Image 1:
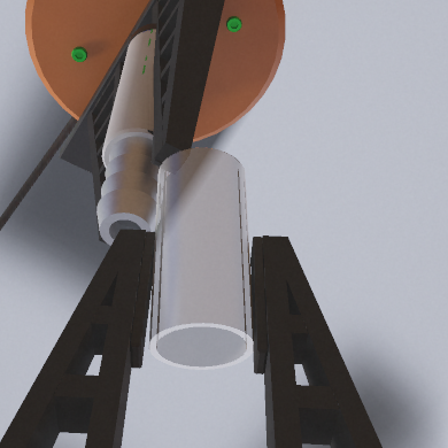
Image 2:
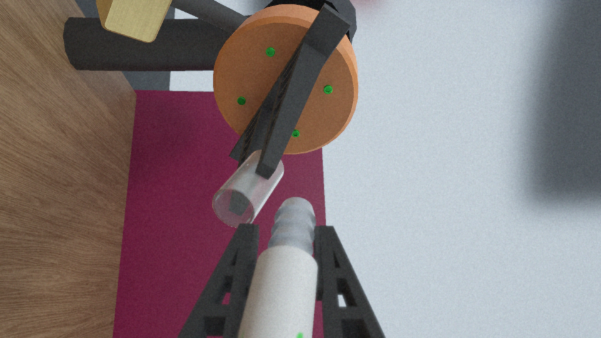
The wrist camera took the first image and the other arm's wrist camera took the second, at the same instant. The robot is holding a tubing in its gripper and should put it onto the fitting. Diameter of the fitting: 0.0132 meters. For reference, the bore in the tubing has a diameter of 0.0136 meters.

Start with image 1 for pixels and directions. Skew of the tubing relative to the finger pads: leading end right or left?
Left
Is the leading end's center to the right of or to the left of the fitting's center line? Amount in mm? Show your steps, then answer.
Leading end at (201, 175), fitting at (125, 232)
Gap along the axis ≈ 1.7 mm
Pushed straight on, it lands at (202, 169)
Its miss has a component of 68.2 px right
Scale that way ≈ 5.24 px/mm
Offset = 68.2 / 5.24 = 13.0 mm
Final answer: 13.0 mm right
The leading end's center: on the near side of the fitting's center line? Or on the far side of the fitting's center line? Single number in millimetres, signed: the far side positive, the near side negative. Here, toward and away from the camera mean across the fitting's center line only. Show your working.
Image 1: leading end at (201, 175), fitting at (125, 232)
Image 2: leading end at (233, 208), fitting at (297, 209)
Let g be the gap along the axis, d the offset away from image 1's camera, and s the offset to the right in image 1
s ≈ 13.0 mm
In image 1 it looks -12.3 mm out along the axis: 0.7 g + 0.71 d - 0.05 s = -12.3
In image 2 it looks -21.5 mm across the axis (right is positive): 0.94 d - 0.33 s = -21.5
Solving: g = 1.9 mm, d = -18.3 mm
Final answer: -18.3
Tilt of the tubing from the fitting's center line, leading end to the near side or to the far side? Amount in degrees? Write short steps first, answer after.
If it were straight, the tubing would be seen about 39° from end-on
It's seen about 51° from end-on
Its tail end leans 51 - 39 = 12° to the far side, so its leading end points to the near side
Final answer: 12° to the near side
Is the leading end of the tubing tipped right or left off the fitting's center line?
Left
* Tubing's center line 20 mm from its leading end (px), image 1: (201, 271)
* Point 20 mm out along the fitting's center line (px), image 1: (111, 312)
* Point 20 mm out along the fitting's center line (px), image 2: (303, 173)
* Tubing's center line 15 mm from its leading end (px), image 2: (249, 187)
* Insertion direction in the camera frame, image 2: [-0.11, 0.58, -0.81]
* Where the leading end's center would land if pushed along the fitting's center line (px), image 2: (231, 212)
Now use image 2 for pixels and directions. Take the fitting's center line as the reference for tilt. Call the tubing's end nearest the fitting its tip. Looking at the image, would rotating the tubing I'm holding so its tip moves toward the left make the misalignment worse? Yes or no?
Yes
